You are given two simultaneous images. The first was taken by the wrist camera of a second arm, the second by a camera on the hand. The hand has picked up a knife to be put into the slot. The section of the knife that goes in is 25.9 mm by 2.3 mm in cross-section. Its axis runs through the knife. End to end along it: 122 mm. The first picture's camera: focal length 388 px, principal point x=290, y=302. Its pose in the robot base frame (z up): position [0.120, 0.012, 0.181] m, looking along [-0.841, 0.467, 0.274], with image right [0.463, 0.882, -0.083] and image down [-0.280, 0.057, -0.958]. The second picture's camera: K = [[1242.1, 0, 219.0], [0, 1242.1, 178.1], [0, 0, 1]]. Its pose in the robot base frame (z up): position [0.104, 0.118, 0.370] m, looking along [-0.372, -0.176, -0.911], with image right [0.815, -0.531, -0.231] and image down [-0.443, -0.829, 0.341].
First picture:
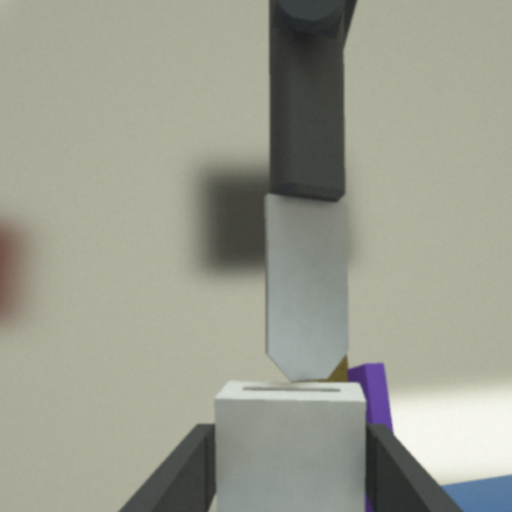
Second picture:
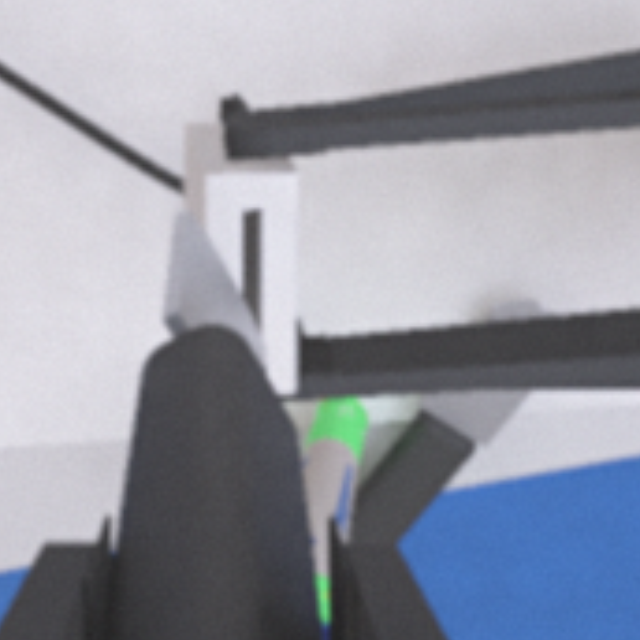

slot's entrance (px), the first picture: x=291, y=389
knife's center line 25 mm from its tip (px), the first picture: x=308, y=293
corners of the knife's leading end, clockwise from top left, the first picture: x=289, y=380, x=325, y=377, x=327, y=378, x=291, y=381
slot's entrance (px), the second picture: x=252, y=287
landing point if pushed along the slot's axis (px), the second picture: x=219, y=261
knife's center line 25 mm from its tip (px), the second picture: x=220, y=320
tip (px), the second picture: x=220, y=263
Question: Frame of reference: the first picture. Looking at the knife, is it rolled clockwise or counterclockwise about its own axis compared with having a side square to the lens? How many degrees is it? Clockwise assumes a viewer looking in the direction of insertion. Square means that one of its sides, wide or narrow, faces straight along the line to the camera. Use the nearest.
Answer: counterclockwise, 27°
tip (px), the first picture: x=308, y=379
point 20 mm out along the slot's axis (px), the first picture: x=290, y=317
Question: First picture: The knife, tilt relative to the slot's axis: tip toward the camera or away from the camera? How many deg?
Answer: toward, 6°
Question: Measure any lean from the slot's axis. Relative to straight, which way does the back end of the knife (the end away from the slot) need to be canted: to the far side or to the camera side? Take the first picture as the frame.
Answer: Camera side
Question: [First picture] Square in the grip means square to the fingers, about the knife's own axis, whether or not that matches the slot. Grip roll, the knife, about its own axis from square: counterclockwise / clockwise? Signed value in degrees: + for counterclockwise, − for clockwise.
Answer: +28
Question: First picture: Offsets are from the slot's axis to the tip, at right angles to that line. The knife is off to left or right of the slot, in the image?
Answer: Right
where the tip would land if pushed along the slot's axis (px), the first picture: x=308, y=384
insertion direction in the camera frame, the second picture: [-0.11, -0.25, 0.96]
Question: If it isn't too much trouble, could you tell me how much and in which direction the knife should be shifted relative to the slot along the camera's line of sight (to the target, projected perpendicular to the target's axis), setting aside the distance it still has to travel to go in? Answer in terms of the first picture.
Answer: 5.1 mm toward the camera
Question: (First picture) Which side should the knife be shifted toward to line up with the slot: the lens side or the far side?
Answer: the lens side
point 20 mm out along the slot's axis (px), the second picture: x=270, y=332
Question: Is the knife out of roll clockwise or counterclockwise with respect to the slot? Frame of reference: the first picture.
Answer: counterclockwise
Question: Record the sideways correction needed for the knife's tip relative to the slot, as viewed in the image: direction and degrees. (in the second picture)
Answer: Left, 6°
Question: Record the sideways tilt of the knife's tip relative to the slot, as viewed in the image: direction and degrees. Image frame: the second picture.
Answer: Right, 6°
